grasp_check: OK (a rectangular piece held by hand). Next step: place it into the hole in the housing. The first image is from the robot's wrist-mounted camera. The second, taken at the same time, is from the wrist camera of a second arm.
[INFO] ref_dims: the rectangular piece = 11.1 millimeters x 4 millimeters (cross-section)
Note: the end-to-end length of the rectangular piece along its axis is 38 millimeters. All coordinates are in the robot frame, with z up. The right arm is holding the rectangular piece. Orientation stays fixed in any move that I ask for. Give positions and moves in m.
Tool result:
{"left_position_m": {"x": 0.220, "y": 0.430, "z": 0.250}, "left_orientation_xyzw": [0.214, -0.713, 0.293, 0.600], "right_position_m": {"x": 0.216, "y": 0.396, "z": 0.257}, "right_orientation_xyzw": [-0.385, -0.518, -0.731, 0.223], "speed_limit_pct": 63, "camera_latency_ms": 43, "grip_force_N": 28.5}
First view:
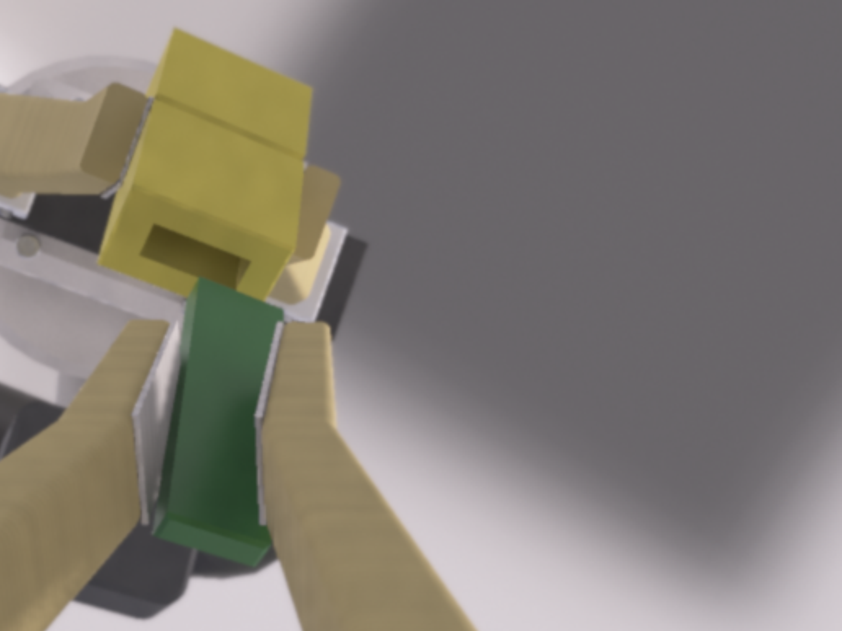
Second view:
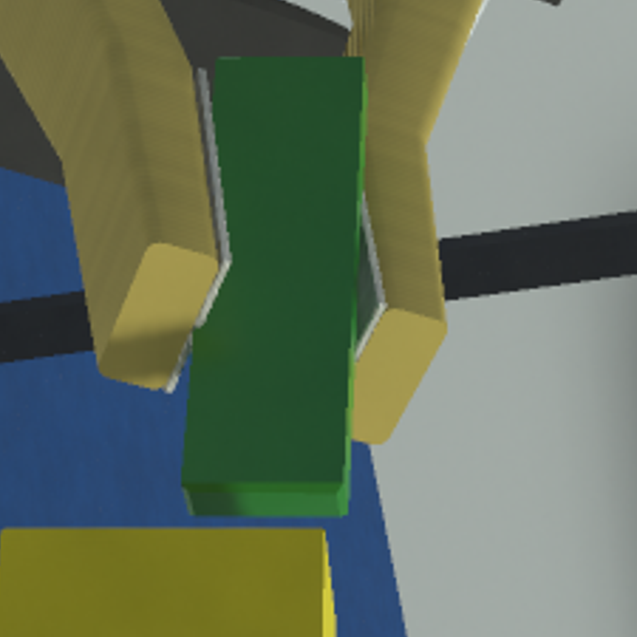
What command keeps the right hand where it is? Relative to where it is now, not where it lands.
{"x": 0.000, "y": 0.000, "z": 0.000}
